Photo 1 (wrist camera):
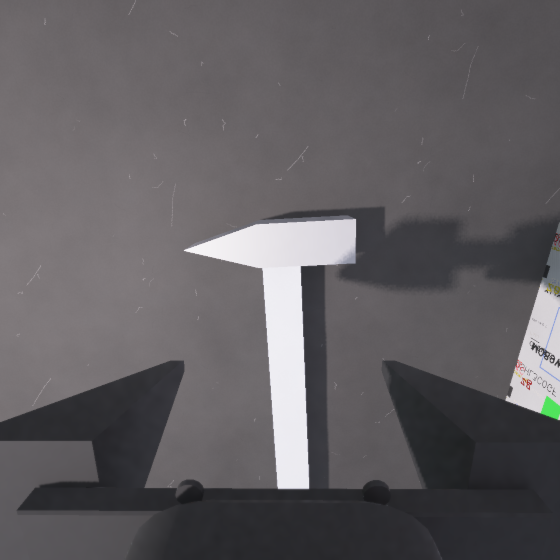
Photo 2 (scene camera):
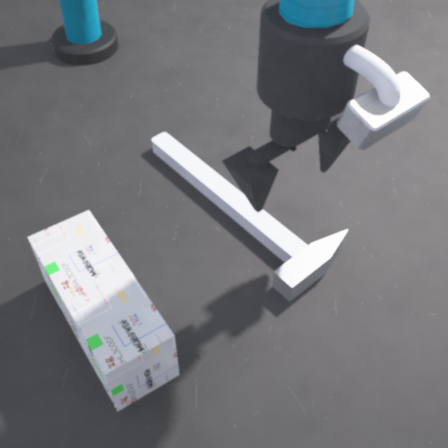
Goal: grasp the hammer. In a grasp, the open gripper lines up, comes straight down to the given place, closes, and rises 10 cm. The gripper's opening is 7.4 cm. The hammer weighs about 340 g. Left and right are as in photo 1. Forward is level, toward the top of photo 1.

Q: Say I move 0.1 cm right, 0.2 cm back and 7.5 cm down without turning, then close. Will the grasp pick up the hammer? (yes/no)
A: yes

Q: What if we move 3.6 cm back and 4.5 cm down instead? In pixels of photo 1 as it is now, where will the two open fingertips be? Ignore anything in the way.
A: [212, 383] and [352, 383]

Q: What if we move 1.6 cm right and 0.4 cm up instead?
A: [226, 370] and [430, 371]
